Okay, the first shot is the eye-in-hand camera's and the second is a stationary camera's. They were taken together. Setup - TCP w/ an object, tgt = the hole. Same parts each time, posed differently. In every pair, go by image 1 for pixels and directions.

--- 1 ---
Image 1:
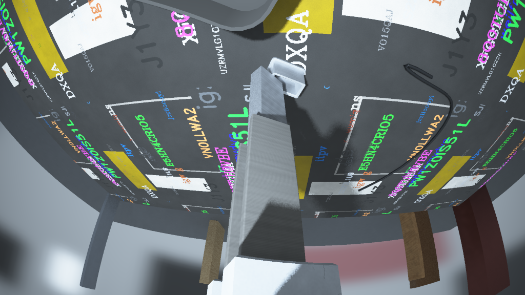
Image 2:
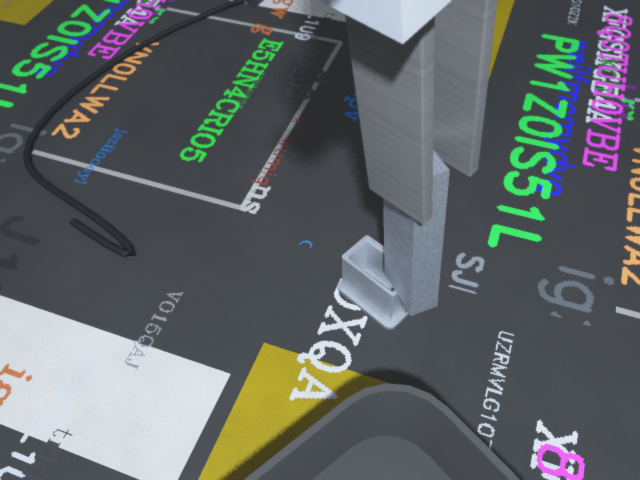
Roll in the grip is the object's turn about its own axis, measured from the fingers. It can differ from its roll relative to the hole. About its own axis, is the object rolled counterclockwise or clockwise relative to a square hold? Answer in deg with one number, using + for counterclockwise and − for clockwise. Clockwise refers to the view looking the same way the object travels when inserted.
-24
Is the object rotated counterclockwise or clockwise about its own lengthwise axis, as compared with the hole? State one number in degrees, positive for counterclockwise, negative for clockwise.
-25
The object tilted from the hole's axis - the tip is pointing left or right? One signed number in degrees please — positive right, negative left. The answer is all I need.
-4
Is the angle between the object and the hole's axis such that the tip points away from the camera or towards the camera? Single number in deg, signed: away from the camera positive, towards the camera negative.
-1
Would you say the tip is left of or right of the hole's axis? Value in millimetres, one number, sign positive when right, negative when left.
-15.8
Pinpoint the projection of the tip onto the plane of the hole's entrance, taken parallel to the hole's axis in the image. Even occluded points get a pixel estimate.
[266, 77]

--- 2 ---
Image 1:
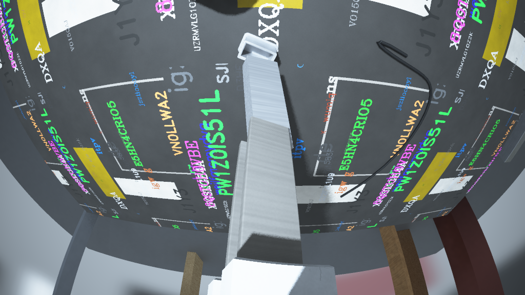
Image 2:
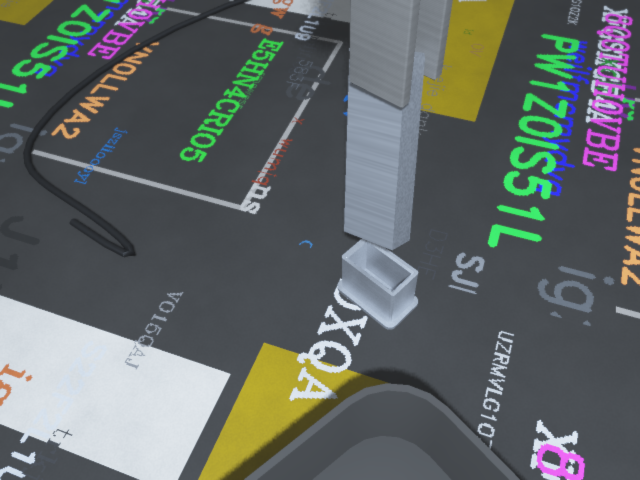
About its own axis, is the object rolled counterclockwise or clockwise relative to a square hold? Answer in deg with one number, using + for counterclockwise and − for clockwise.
2
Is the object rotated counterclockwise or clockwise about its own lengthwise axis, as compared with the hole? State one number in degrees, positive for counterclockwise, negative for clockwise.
3
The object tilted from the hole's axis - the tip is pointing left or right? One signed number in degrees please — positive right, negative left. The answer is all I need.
-9
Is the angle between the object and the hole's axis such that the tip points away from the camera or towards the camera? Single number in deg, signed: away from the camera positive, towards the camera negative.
-24
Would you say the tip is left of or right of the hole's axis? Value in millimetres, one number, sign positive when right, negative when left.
2.8
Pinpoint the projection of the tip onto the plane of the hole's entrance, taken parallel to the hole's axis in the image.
[260, 57]
